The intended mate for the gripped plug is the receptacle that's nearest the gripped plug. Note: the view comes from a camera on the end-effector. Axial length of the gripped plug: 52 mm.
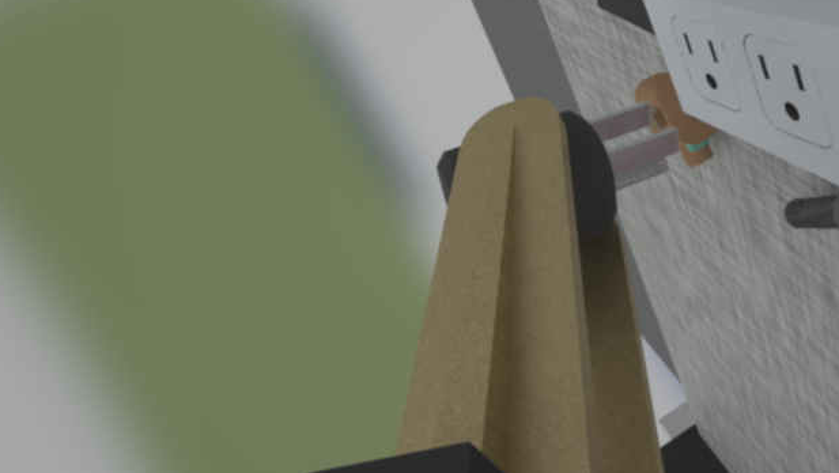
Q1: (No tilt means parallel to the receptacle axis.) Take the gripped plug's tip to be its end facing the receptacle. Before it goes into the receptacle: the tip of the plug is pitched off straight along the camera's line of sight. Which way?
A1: Away from the lens
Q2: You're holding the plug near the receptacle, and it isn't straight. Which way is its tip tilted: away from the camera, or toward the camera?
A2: away
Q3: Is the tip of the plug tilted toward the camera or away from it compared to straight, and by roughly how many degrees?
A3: Away from the camera, 4.1°
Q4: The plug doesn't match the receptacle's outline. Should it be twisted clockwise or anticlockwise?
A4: anticlockwise
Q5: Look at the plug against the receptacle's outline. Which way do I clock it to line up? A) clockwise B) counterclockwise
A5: B
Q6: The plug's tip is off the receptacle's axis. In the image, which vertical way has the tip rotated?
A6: Down
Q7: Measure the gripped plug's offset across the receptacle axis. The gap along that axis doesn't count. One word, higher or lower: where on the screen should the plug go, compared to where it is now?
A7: lower
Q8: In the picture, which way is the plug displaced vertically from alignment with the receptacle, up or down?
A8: Up
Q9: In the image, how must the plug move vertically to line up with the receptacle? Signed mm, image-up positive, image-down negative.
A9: -4 mm
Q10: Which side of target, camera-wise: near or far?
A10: Far.
